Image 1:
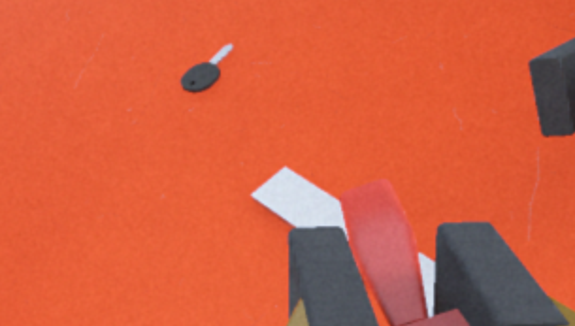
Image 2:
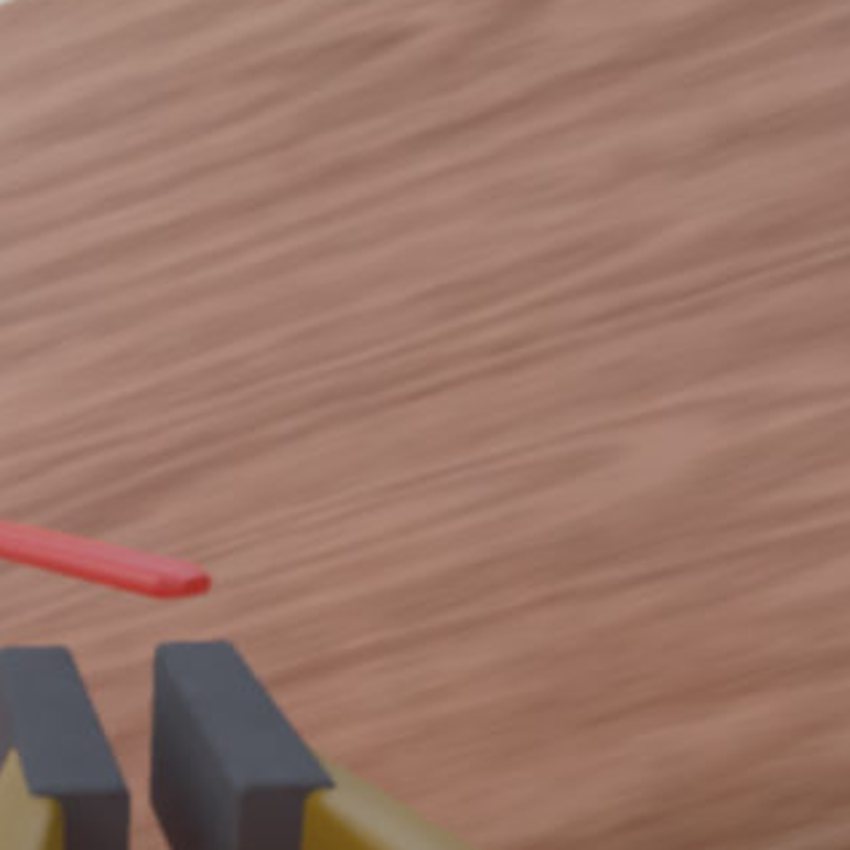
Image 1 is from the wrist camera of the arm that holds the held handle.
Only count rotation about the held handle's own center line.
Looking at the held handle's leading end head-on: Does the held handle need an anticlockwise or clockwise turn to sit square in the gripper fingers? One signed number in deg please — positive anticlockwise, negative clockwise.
+18.8
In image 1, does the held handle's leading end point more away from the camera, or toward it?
Away
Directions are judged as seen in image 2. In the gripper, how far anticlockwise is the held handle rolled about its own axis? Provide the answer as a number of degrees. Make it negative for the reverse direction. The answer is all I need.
-18.8
